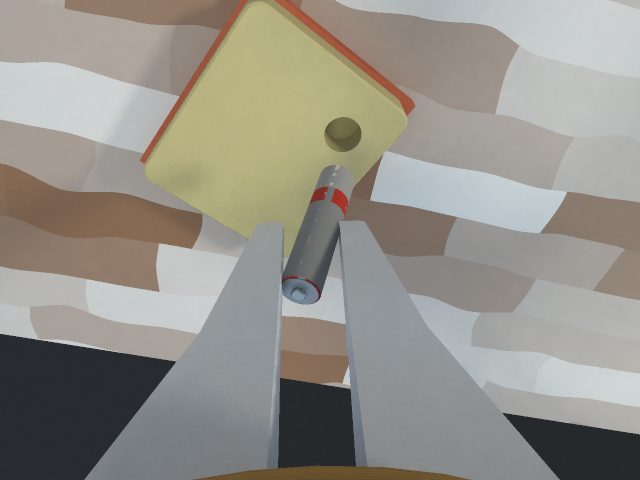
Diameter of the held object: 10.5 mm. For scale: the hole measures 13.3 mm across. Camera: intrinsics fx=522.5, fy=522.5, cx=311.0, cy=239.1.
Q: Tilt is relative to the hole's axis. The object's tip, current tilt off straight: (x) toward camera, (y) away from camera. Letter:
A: x
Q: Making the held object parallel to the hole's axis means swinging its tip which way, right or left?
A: Left
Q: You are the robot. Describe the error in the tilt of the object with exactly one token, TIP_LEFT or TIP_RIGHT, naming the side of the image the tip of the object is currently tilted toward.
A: TIP_RIGHT
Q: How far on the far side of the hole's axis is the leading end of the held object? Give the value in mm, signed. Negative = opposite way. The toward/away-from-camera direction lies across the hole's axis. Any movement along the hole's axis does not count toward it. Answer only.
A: -1.8
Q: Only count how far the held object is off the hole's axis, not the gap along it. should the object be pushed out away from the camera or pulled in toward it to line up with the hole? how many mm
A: pushed out away from the camera, 1.8 mm
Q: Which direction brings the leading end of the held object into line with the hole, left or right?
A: Right
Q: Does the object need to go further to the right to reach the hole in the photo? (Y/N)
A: Y
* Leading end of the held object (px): (337, 178)
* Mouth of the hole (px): (342, 134)
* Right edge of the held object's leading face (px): (354, 179)
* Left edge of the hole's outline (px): (324, 137)
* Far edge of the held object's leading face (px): (340, 191)
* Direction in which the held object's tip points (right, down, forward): [0.24, -0.70, 0.67]
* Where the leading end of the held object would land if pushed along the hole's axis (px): (331, 131)
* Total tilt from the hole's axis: 19°
